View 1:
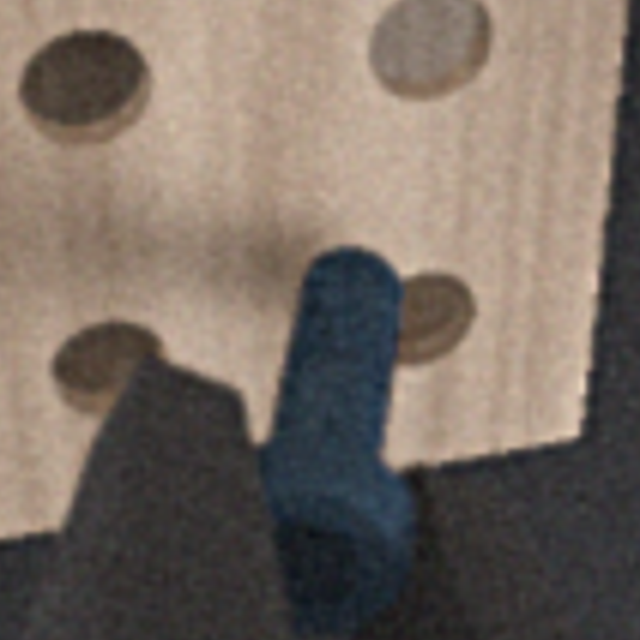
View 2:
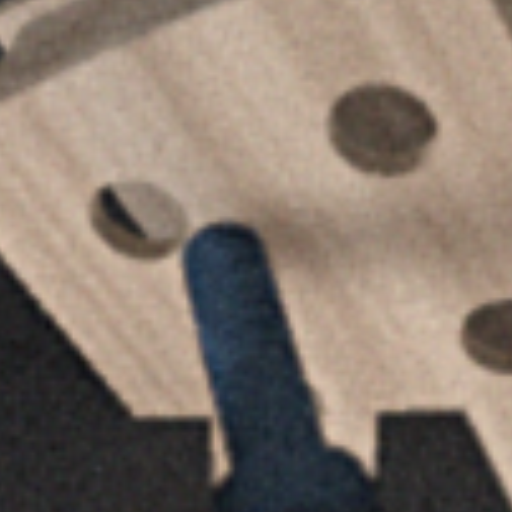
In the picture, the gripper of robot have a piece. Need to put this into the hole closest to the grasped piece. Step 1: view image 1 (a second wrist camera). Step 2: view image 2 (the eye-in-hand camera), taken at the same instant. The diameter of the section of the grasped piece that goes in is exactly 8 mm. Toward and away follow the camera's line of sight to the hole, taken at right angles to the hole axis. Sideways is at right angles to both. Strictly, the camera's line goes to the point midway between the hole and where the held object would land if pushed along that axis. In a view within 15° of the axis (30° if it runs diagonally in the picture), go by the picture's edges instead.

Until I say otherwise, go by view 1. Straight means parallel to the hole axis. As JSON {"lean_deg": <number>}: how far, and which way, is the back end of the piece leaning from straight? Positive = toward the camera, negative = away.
{"lean_deg": 16}
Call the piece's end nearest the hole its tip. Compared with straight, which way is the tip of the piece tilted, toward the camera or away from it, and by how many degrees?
Away from the camera, 16°
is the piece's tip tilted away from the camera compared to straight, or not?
yes
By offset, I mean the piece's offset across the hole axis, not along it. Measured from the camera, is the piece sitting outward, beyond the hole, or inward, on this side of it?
Inward
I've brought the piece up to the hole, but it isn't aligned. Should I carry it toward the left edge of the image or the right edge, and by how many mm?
The right edge, 4 mm
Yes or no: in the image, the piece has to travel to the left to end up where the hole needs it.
No
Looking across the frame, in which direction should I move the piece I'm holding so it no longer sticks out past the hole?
To the right.
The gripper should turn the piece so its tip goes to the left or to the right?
So the tip goes to the left.
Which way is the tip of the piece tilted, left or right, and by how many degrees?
Right, 15 degrees
